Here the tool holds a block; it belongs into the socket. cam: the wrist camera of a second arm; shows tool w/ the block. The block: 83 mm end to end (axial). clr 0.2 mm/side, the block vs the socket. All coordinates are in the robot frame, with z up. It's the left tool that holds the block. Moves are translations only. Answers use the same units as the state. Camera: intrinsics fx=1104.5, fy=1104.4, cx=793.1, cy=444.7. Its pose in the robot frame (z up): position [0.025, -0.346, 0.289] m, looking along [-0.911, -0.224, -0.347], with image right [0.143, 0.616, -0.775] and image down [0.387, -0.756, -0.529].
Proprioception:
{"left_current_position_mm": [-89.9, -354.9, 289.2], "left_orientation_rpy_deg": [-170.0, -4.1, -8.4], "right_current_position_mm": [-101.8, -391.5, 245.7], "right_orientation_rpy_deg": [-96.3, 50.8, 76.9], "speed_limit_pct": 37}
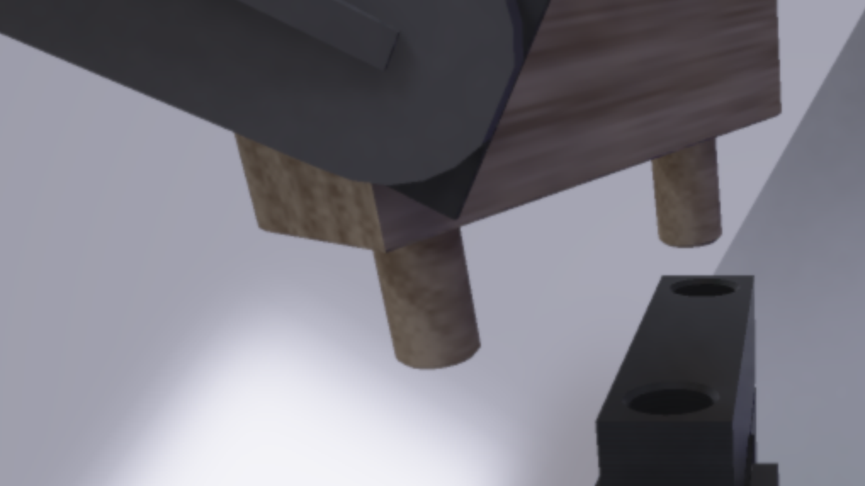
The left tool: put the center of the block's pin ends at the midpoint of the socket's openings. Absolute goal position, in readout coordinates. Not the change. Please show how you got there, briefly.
Now at [-89.9, -354.9, 289.2]
Move by [-2.1, 2.5, -13.2]
x: -89.9 - 2.1 = -92.0
y: -354.9 + 2.5 = -352.4
z: 289.2 - 13.2 = 276.0
Final answer: [-92.0, -352.4, 276.0]
